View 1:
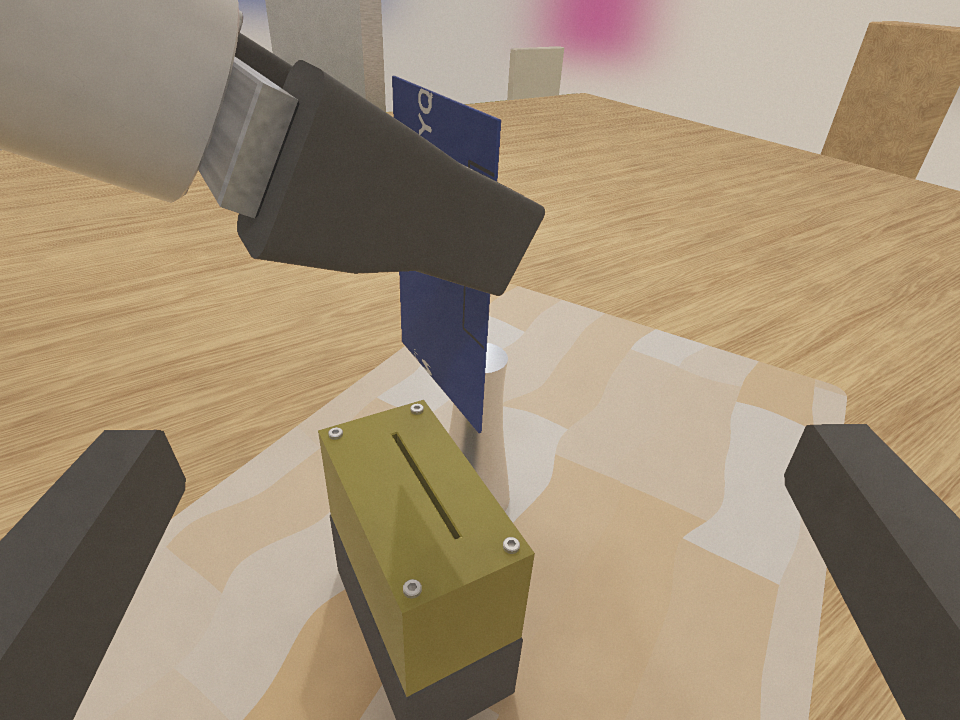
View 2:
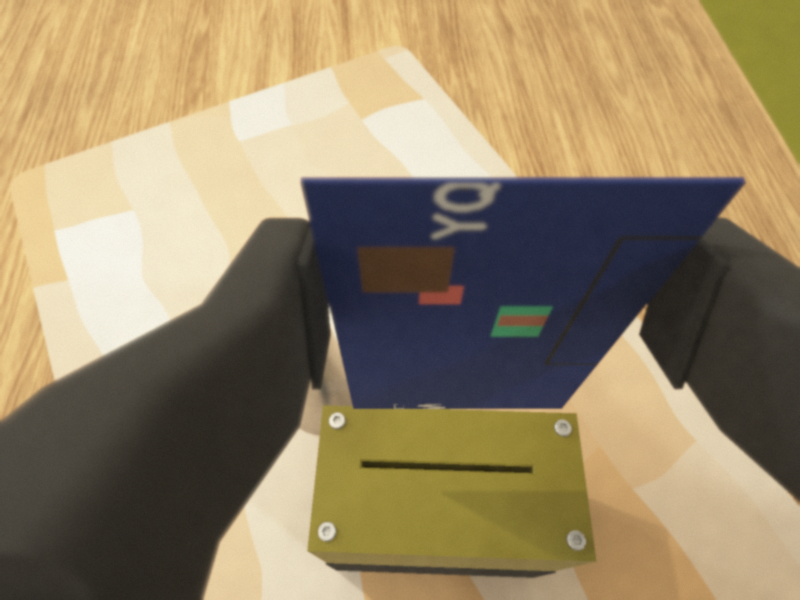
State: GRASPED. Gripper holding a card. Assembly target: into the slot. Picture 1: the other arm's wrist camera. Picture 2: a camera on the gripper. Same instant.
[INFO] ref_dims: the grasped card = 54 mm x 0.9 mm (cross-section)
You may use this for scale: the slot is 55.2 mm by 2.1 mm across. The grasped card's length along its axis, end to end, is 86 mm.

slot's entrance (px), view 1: [422, 480]
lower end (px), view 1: [437, 383]
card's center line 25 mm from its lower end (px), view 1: [438, 316]
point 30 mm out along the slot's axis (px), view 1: [422, 416]
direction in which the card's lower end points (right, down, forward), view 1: [-0.04, 0.82, 0.57]
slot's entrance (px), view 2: [447, 466]
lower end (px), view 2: [457, 407]
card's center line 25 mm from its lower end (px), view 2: [467, 370]
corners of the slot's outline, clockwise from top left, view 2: [362, 460], [532, 466], [532, 472], [362, 467]
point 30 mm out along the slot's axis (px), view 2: [455, 441]
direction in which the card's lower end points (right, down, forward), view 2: [0.00, 0.50, 0.87]
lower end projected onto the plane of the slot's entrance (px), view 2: [445, 448]
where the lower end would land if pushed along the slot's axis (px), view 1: [437, 474]

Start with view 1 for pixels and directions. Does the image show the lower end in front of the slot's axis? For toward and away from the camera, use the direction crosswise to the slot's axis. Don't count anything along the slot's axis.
no

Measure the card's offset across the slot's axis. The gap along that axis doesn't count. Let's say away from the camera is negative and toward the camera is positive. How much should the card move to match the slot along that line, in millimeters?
+2.8 mm

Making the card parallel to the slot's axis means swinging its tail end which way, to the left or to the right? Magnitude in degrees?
0°

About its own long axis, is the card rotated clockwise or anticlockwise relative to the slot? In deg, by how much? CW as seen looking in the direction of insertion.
anticlockwise, 2°

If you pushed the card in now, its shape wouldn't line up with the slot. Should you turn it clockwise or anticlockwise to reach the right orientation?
Turn it clockwise.

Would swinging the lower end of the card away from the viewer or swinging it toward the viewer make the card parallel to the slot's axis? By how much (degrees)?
0°

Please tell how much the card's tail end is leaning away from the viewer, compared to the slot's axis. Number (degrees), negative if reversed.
0
